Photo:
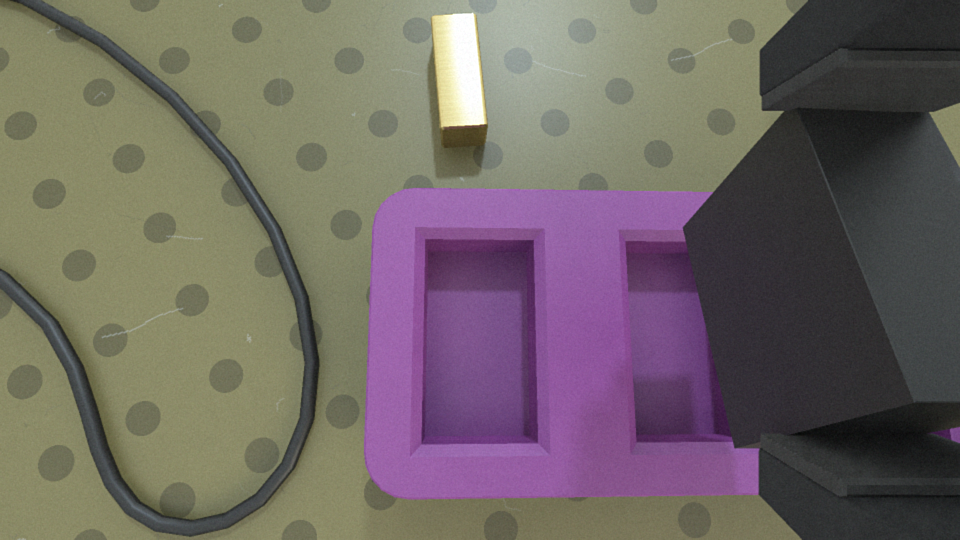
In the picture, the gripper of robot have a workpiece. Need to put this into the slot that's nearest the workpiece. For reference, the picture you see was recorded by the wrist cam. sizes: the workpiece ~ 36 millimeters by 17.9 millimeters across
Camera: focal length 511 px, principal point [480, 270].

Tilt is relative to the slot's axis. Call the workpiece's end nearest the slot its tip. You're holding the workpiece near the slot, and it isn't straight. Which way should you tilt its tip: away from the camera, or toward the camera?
away

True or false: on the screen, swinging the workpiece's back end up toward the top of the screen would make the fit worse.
True

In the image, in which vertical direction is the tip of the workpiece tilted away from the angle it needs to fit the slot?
Down

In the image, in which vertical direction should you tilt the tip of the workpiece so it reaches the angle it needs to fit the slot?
Up
